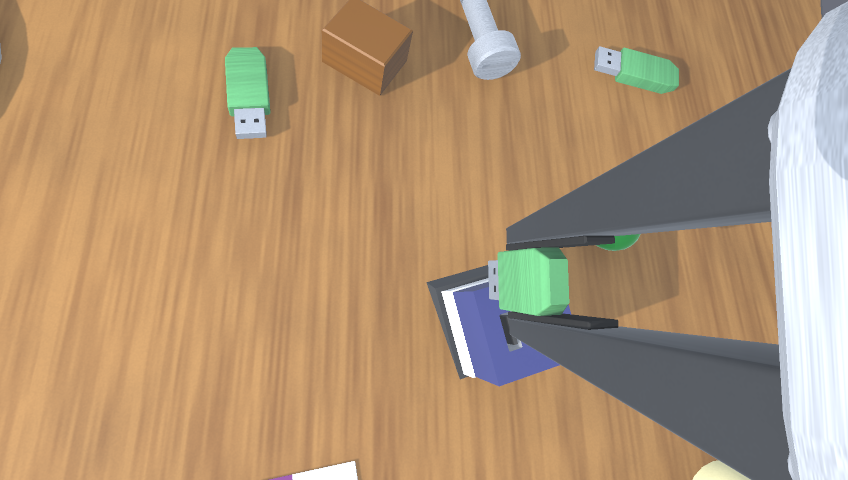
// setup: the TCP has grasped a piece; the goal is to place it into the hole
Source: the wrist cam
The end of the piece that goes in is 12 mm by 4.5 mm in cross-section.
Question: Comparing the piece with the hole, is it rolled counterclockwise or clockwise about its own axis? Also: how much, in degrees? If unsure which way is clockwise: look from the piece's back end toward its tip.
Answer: 14° clockwise
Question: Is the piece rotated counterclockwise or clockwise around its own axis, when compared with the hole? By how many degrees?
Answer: 14° clockwise
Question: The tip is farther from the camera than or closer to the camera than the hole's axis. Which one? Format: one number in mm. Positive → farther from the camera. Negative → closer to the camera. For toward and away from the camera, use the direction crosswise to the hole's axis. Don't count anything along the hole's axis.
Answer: -8.2
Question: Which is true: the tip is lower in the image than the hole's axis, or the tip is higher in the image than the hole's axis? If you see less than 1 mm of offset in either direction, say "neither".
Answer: Higher
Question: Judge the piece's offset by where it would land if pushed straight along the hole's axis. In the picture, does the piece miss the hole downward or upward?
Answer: It misses upward in the picture.
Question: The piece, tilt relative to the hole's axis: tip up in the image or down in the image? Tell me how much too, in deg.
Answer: 3° up
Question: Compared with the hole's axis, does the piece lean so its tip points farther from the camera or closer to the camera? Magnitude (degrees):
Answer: 1° farther
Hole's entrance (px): (510, 331)
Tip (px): (495, 279)
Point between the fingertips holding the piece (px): (519, 280)
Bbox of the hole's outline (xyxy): [499, 310, 522, 351]
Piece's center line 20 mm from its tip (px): (520, 280)
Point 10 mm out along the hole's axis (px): (524, 333)
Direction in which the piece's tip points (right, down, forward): [-0.23, 0.06, 0.97]
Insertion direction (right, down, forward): [-0.25, 0.10, 0.96]
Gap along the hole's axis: 6.0 mm
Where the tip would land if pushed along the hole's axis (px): (488, 280)
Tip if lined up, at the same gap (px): (518, 332)
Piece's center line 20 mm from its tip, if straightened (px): (522, 277)
